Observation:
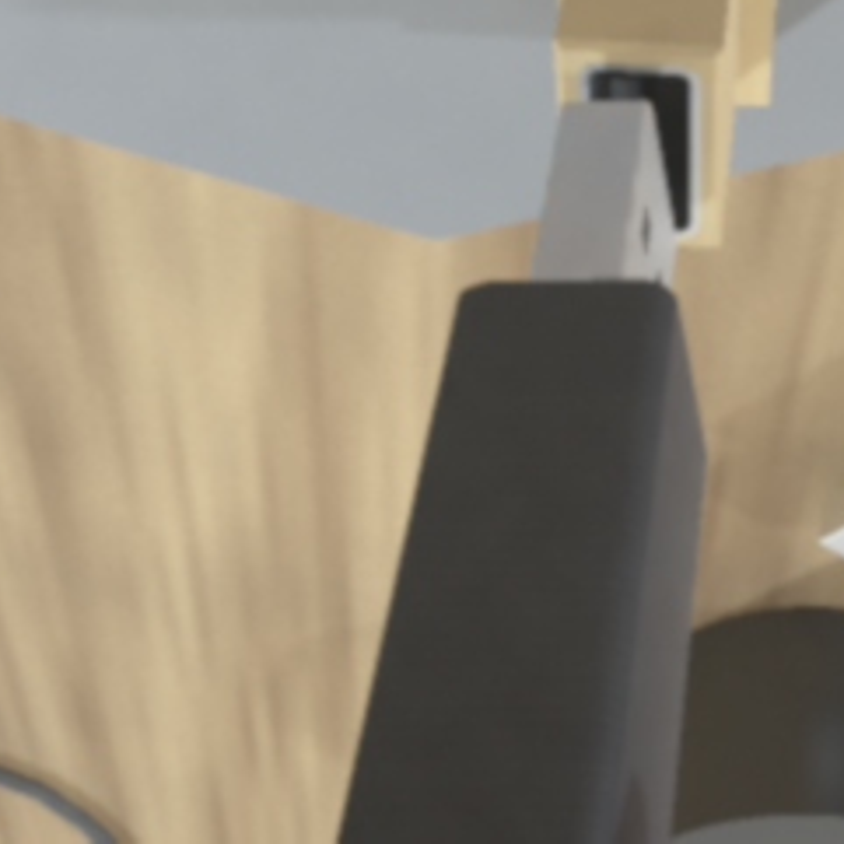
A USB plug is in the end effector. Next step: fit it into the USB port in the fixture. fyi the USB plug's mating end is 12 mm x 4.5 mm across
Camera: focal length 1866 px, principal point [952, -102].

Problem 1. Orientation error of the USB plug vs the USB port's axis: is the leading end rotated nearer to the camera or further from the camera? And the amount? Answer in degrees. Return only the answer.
2 deg nearer
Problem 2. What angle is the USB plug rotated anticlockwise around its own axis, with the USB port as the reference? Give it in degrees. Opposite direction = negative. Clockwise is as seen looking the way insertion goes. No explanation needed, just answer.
6
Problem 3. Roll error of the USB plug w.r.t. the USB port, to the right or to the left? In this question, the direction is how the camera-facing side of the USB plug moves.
Left
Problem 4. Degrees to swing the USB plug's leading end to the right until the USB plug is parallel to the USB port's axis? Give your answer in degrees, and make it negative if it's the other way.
0
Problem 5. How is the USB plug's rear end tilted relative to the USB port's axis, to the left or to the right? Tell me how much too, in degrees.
0 deg
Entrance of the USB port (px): [641, 153]
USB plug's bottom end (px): [621, 173]
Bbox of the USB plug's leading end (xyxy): [561, 97, 677, 242]
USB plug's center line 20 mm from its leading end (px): [566, 527]
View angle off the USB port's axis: 49 deg
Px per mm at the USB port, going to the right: 19.0
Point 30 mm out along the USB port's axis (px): [561, 711]
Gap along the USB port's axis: 1.5 mm
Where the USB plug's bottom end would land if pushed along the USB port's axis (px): [624, 151]
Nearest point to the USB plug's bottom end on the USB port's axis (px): [638, 175]
